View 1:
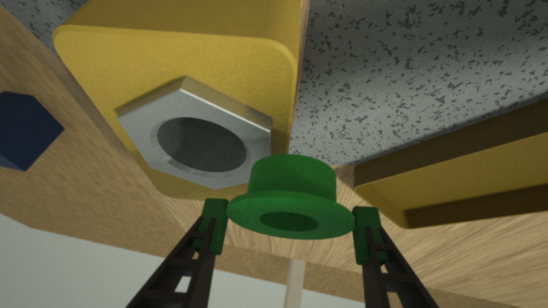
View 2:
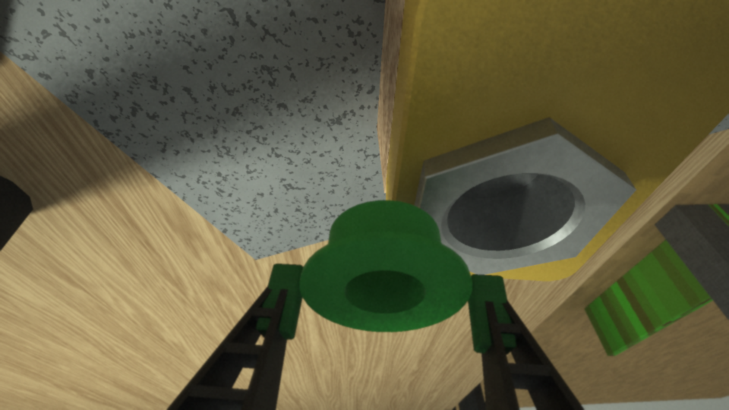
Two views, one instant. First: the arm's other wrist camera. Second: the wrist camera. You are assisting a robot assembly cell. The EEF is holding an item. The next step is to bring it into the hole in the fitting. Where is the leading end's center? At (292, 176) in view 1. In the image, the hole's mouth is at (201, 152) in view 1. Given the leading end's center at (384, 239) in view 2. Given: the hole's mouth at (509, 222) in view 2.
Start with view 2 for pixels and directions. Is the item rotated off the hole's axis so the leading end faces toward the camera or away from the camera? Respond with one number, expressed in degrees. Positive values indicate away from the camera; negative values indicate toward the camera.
4
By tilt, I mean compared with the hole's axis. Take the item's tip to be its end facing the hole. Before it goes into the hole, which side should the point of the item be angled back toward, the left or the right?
It should be angled back toward the right.
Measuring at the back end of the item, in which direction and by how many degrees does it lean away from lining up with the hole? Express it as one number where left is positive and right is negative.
-3°
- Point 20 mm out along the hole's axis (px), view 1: (187, 196)
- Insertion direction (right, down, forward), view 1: [0.09, -0.80, 0.59]
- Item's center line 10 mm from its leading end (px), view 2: (384, 268)
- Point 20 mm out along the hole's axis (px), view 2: (526, 281)
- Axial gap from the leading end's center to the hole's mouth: 9 mm
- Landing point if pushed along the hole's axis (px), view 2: (384, 217)
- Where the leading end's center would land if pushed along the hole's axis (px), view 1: (293, 158)
